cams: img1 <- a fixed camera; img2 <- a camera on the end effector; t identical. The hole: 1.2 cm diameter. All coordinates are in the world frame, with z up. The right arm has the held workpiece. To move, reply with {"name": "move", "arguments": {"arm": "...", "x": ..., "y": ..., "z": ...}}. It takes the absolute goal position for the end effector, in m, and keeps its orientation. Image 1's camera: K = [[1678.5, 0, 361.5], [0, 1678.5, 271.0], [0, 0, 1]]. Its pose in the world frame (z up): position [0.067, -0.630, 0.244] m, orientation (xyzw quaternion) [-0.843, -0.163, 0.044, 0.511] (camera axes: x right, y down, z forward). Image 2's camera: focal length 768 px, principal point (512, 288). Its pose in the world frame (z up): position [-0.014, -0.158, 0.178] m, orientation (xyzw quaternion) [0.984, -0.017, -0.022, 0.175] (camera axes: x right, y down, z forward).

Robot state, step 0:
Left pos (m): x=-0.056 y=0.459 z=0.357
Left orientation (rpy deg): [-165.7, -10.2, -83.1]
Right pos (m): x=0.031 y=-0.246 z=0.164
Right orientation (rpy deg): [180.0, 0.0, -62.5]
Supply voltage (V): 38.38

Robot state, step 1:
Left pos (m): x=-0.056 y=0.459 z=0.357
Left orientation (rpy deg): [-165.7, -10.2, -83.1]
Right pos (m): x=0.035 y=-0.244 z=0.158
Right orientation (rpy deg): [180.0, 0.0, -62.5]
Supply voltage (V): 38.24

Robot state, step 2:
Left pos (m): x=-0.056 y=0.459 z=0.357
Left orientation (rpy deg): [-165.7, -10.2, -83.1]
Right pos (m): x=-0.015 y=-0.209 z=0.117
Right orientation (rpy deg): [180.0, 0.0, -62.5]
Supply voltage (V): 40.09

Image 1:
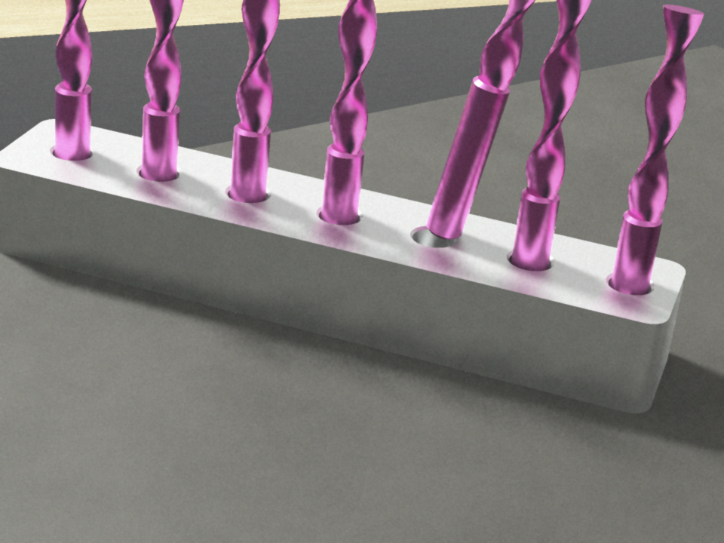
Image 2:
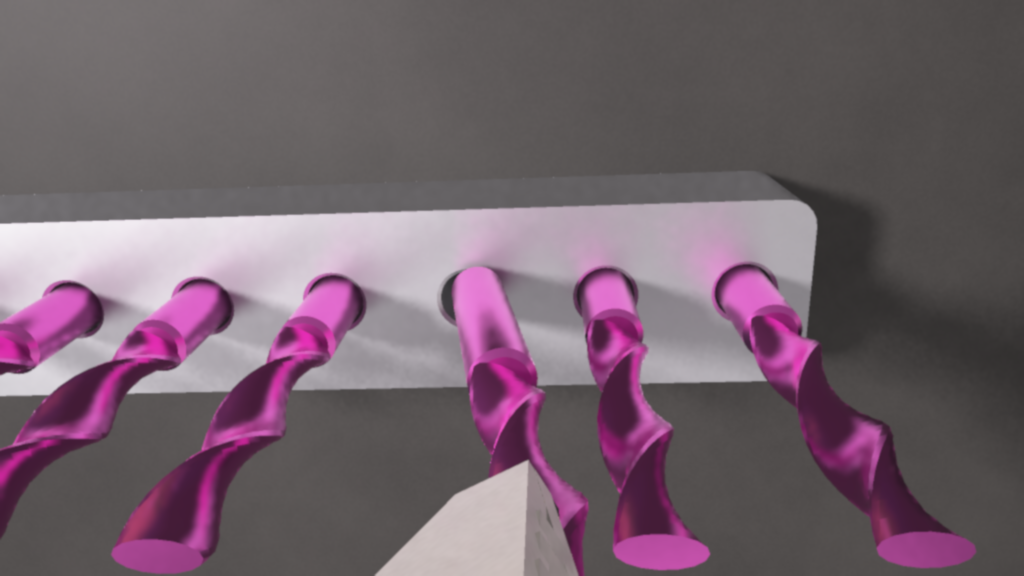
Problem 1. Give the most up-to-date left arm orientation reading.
[-165.7, -10.2, -83.1]
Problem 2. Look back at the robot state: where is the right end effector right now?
x=-0.015 y=-0.209 z=0.117
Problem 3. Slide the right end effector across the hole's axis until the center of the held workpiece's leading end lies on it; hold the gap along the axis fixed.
{"name": "move", "arguments": {"arm": "right", "x": -0.017, "y": -0.211, "z": 0.117}}
